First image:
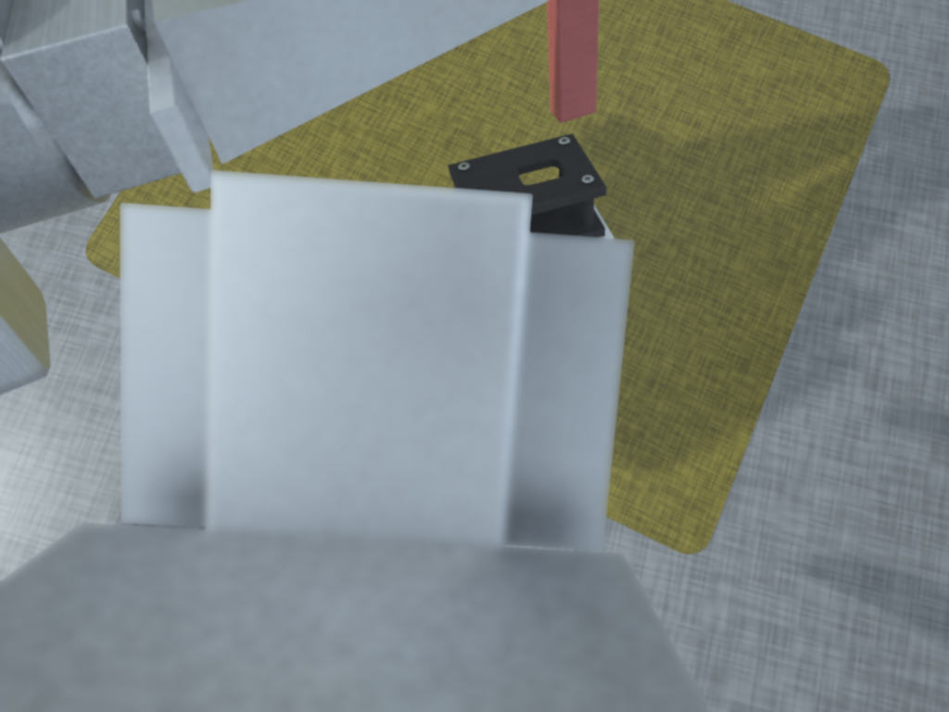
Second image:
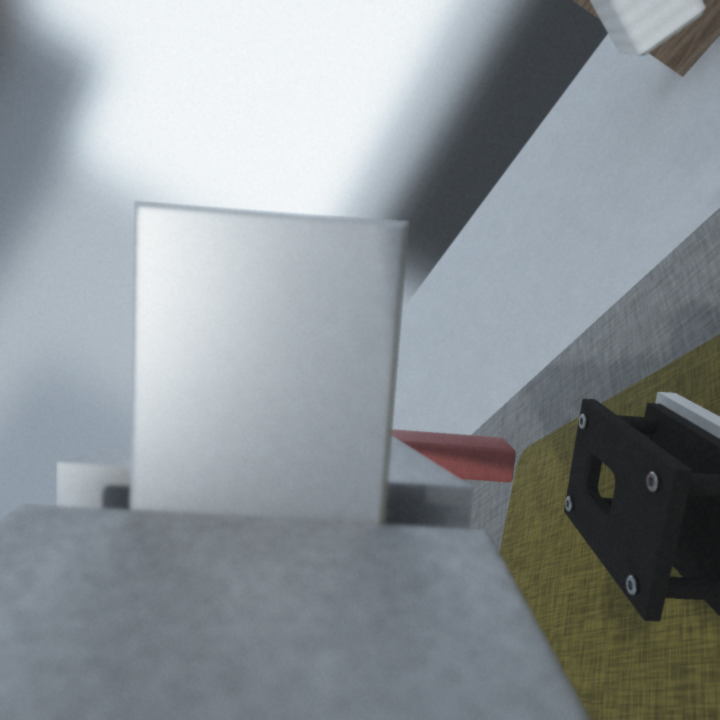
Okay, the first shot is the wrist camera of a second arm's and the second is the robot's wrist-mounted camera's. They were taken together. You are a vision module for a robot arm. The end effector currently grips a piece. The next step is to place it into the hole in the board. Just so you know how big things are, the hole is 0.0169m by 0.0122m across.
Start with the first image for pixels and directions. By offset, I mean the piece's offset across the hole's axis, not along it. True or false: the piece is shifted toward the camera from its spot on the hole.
False
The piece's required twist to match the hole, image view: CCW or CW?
CW
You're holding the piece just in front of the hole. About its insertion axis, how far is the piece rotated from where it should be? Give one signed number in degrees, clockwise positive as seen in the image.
-5°
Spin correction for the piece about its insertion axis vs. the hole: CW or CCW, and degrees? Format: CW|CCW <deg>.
CW 5
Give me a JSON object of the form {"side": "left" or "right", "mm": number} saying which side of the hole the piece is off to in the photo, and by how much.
{"side": "right", "mm": 12.9}
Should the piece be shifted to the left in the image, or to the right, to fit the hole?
It should be shifted to the left.
